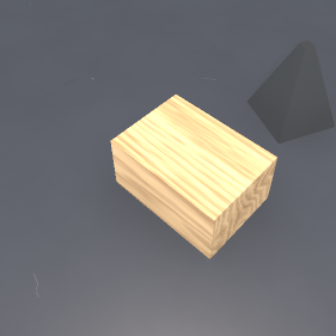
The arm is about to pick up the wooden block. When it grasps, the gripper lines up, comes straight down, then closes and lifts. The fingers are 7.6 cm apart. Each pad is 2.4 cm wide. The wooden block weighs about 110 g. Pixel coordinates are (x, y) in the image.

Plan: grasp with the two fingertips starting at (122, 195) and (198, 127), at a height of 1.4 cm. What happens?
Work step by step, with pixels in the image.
Way in: clear.
The fingers overlap it by 2.6 cm from their tips.
Width at the pads: 5.8 cm
Once gripped, the pads press on it head-on.
Weight: about 110 g
Center of mass: (191, 170), 2.3 cm horizontally from the middle of where it's gripped
The pads can hold that.
Answer: It's held firmly, and lifts cleanly.
